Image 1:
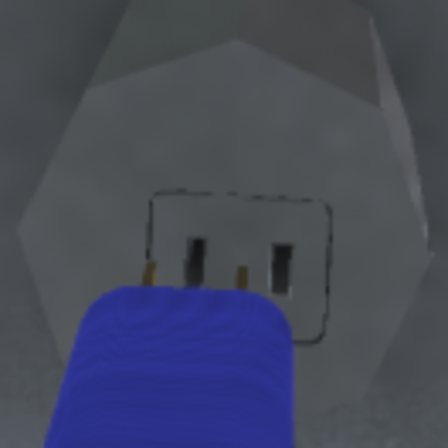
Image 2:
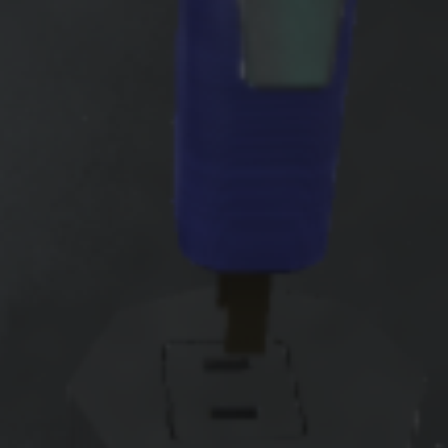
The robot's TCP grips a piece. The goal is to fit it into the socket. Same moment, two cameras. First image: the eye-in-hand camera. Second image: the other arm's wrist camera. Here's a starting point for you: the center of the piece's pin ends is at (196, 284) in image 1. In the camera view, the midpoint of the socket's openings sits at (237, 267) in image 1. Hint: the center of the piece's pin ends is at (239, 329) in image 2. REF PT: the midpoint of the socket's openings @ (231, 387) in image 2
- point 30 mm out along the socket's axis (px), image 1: (219, 404)
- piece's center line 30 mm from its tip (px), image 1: (176, 428)
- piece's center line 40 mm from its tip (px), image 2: (255, 108)
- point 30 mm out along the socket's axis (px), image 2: (237, 229)
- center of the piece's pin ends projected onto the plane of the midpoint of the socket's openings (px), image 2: (238, 367)
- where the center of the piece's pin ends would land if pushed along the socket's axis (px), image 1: (202, 254)

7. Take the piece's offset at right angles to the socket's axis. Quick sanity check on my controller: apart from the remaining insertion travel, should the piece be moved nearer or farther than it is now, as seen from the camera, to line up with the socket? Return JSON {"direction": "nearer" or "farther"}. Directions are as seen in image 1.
{"direction": "farther"}

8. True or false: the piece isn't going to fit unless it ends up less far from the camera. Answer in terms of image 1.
False

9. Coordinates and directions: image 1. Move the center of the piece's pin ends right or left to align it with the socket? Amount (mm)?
right, 5.5 mm

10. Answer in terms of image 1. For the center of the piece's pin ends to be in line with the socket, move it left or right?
right

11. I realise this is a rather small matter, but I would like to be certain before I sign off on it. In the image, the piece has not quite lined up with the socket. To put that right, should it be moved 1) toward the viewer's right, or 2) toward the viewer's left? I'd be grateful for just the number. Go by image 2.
2

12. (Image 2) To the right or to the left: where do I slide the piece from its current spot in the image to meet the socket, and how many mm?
To the left, 0.9 mm

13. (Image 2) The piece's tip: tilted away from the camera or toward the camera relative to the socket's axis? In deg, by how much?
away, 2°

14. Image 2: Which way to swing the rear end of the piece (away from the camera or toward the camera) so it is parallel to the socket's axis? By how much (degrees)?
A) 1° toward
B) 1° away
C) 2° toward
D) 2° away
D
